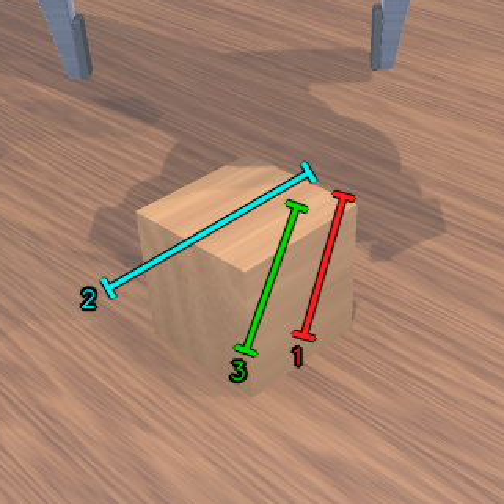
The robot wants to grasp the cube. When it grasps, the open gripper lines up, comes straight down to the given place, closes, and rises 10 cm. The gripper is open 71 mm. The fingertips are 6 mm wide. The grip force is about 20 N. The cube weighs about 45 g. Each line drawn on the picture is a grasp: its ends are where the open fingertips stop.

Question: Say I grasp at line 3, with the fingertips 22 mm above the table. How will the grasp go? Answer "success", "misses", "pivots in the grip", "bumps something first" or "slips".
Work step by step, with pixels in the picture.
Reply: Open fingertips: (245, 350) and (296, 206)
Way in: clear.
The fingers overlap it by 20 mm from their tips.
Width at the pads: 49 mm
Once gripped, the pads press on it about 15° from head-on.
Weight: about 45 g
Center of mass: (249, 273), 9 mm horizontally from the middle of where it's gripped
The pads can hold that.
Answer: success
